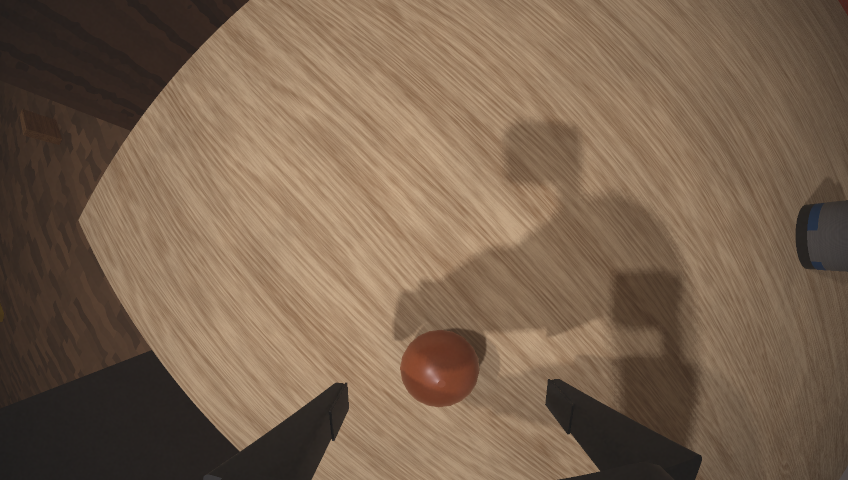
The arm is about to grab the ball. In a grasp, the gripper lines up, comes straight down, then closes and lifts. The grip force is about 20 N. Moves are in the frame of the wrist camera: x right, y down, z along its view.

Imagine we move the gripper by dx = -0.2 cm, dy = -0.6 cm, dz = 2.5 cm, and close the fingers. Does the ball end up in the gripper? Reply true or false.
false

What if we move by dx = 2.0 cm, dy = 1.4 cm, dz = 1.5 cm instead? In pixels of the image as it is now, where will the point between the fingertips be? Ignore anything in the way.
(490, 408)

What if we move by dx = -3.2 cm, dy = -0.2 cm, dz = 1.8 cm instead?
(375, 377)

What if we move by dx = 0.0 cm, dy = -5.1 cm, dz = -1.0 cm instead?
(453, 276)

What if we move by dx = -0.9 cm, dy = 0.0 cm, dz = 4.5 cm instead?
(425, 361)
